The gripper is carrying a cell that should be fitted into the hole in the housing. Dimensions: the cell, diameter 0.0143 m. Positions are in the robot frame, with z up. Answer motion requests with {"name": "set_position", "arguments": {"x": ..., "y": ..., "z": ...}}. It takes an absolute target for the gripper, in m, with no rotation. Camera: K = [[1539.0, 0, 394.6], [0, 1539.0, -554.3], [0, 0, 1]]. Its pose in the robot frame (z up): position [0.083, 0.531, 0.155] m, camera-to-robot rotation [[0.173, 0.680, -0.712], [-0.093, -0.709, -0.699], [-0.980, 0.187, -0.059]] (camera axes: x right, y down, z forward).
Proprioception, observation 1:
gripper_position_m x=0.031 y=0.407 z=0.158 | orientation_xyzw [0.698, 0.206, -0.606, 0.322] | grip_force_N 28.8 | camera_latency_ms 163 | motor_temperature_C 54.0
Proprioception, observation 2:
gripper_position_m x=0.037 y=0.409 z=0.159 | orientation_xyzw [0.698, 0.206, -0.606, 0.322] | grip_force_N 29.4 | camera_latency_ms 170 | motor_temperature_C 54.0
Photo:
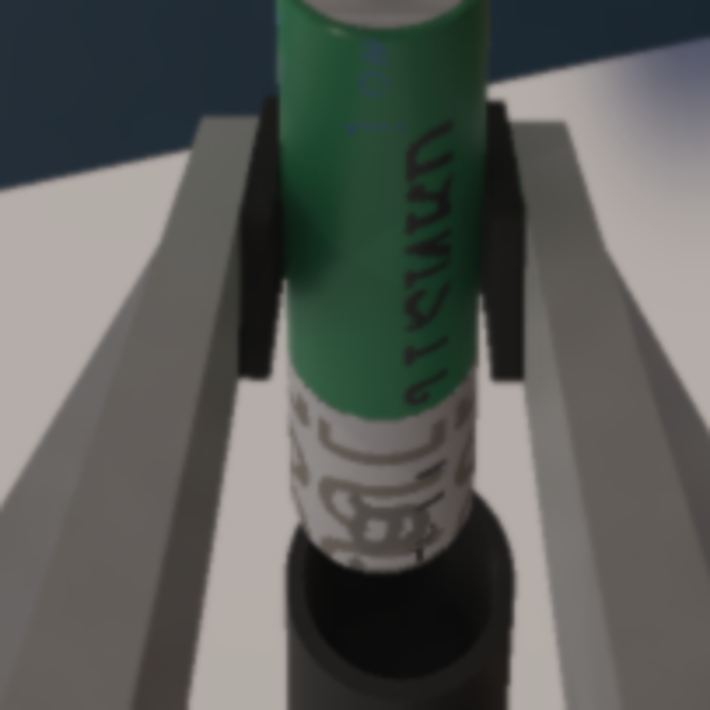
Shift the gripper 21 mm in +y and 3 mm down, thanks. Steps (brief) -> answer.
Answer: Now at x=0.037 y=0.409 z=0.159
Move by x=0.000 y=0.021 z=-0.003
x: 0.037 + 0.000 = 0.037
y: 0.409 + 0.021 = 0.430
z: 0.159 - 0.003 = 0.156
Final answer: {"name": "set_position", "arguments": {"x": 0.037, "y": 0.430, "z": 0.156}}
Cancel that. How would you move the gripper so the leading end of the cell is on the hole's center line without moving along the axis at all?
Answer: {"name": "set_position", "arguments": {"x": 0.039, "y": 0.409, "z": 0.158}}
